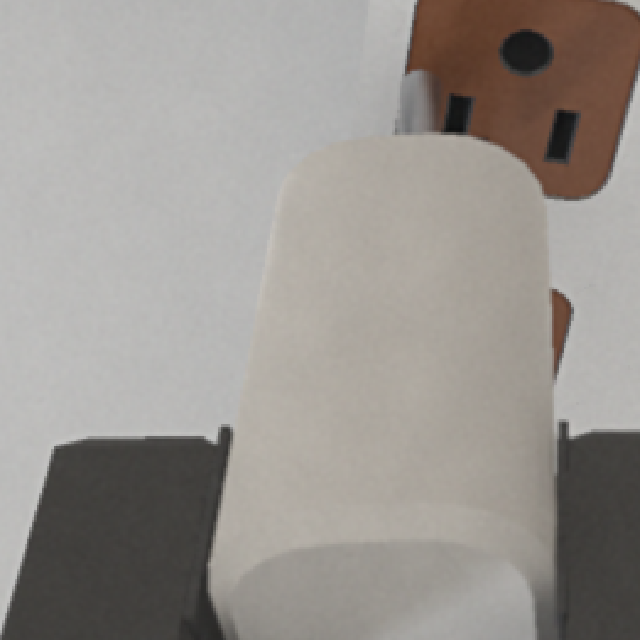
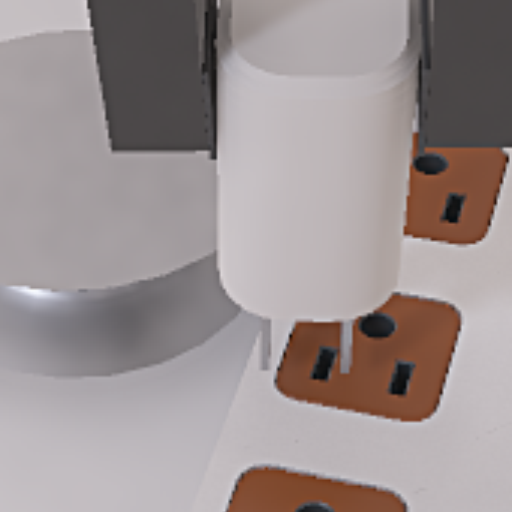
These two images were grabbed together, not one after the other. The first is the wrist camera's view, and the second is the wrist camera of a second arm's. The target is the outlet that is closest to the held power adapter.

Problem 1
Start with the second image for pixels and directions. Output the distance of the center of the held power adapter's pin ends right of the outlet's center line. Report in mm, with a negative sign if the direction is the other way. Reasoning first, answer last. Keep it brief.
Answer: Leading end at [305, 334], outlet at [369, 349]
Gap along the axis ≈ 3.8 mm
Pushed straight in, it lands at [305, 351]
Its miss has a component of 64.3 px left
Scale that way ≈ 6.13 px/mm
Offset = 64.3 / 6.13 = 10.5 mm
Final answer: -10.5
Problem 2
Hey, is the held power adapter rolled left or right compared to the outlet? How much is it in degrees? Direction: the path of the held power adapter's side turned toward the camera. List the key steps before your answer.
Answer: Across its leading end, its midline runs from [262, 333] to [349, 335]
Matched to the outlet, that would run from [263, 326] to [348, 342]
So it's rolled about 13° right
Final answer: Right, 13 deg
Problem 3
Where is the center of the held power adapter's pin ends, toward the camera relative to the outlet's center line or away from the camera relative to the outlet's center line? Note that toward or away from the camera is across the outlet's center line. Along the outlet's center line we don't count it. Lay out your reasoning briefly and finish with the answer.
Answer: The second image: leading end at [305, 334], outlet at [369, 349]
The first image: leading end at [426, 124], outlet at [517, 95]
Let g be the gap along the axis, d the offset away from the second image's camera, and s the offset to the right in the second image
s ≈ -10.5 mm
In the second image it looks 1.6 mm out along the axis: 0.72 g + 0.69 d + 0.02 s = 1.6
In the first image it looks 3.3 mm out along the axis: 0.57 g - 0.83 d = 3.3
Solving: g = 3.8 mm, d = -1.4 mm
Final answer: Toward
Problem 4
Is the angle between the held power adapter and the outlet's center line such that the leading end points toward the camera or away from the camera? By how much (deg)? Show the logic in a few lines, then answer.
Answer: Leading end at [305, 334]
50 mm back along its center line: [315, 94]
If it were straight, that would be at [318, 76]
The difference has a component of 16.9 px toward the camera
At about 4.34 px/mm, that's 16.9 / 4.34 = 3.9 mm
Its rear end leans asin(3.9 / 50) = 4° that way, so its leading end points away from the camera
Final answer: Away, 4 deg
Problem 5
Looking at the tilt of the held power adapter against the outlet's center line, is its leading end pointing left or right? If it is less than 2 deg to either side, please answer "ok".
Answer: ok
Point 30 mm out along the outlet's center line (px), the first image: [518, 264]
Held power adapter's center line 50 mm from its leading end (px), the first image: [401, 487]
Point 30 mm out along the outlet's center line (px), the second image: [381, 205]
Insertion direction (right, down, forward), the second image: [0.03, 0.63, 0.77]
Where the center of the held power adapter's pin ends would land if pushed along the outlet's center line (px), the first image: [427, 105]
